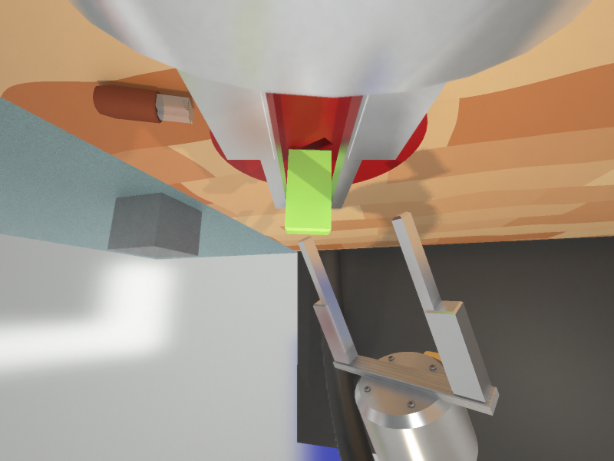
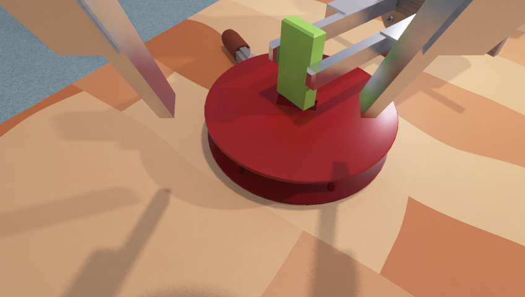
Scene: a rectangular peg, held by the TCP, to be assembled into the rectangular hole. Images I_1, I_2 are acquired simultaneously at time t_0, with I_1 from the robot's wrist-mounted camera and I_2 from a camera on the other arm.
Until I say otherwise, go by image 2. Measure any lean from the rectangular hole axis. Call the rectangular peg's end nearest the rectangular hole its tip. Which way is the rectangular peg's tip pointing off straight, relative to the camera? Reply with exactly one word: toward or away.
toward
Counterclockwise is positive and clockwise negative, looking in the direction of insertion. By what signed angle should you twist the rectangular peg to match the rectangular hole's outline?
+38°
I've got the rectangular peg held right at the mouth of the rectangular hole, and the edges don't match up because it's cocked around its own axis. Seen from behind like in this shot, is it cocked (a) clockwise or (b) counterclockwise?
a
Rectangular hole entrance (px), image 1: [311, 149]
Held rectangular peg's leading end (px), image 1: [309, 152]
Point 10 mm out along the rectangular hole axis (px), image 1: [311, 165]
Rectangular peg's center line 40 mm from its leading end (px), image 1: [308, 220]
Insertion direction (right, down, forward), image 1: [0.00, -0.97, 0.23]
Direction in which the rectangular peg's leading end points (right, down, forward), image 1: [0.03, -0.96, 0.27]
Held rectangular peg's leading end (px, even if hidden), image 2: [294, 99]
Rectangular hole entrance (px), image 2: [296, 102]
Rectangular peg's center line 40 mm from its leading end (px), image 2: [302, 36]
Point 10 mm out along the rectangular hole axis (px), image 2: [298, 88]
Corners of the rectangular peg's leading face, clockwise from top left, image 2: [279, 92], [287, 89], [311, 106], [303, 110]
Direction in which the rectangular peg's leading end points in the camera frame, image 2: [-0.02, 0.70, 0.71]
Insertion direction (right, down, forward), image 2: [-0.01, 0.66, 0.75]
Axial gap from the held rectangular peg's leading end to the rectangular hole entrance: 1.8 mm
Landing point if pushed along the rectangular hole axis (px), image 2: [294, 101]
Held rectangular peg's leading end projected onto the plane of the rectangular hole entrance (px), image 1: [309, 149]
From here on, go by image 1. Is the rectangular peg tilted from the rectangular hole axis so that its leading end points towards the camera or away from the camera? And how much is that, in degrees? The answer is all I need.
Away, 2°
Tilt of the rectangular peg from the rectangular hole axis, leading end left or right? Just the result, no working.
Right
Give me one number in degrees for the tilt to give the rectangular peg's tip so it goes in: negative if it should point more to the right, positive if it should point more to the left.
+2°
